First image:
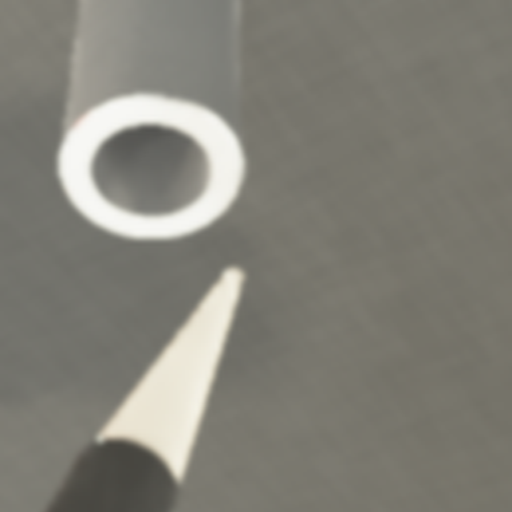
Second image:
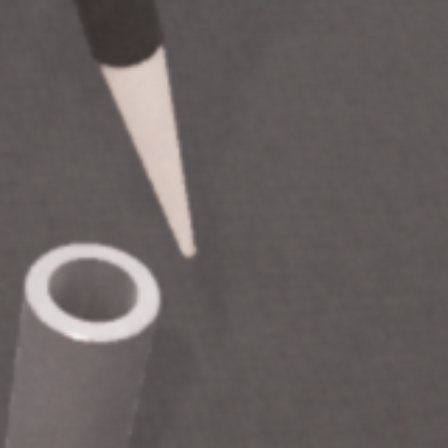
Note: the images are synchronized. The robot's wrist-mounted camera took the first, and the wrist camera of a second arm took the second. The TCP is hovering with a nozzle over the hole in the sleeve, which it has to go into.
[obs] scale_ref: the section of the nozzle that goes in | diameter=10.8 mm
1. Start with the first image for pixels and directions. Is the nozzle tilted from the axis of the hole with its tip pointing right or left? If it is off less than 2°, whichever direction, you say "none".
right

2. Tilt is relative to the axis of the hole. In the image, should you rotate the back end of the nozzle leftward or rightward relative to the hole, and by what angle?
Rightward, 14°

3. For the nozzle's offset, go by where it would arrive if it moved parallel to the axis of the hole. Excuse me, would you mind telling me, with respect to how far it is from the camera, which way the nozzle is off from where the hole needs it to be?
Too far from the camera

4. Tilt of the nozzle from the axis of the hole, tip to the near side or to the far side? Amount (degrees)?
far side, 17°

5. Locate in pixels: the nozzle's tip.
(234,275)

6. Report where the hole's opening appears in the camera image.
(150,171)

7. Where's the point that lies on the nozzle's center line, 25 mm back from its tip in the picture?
(191,359)

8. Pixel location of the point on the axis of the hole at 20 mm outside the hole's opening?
(145,267)

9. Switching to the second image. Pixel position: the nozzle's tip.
(188,252)

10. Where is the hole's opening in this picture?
(93,289)

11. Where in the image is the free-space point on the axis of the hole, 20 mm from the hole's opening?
(106,210)

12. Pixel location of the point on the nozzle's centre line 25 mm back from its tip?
(162,163)

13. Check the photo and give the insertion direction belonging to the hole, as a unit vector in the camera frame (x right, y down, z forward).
[-0.10, 0.75, 0.65]

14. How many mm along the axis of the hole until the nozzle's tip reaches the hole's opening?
7 mm

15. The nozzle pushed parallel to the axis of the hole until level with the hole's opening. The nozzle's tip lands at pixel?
(183,277)

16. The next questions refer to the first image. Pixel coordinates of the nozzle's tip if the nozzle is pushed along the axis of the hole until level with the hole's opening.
(233,244)
